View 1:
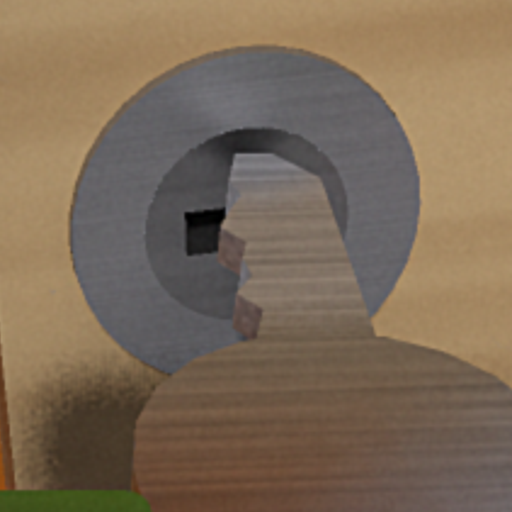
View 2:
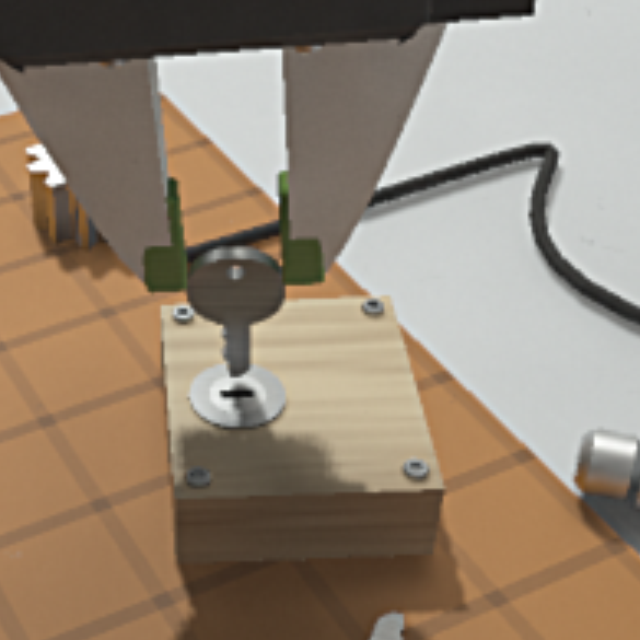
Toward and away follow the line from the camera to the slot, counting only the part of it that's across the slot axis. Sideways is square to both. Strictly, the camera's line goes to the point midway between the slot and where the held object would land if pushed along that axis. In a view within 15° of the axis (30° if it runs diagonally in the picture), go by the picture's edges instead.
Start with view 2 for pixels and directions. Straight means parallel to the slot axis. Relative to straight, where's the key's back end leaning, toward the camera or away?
It's leaning toward the camera.
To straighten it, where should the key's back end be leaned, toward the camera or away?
It should be leaned away from the camera.
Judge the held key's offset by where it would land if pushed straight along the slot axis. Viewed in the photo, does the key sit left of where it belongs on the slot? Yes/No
Yes
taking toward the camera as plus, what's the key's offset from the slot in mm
-4.8 mm
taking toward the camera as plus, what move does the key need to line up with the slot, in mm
+4.8 mm
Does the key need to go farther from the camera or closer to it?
Closer to the camera, by 4.8 mm.
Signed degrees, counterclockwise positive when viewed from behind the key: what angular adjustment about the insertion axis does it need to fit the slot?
+5.5
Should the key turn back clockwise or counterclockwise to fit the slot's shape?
counterclockwise
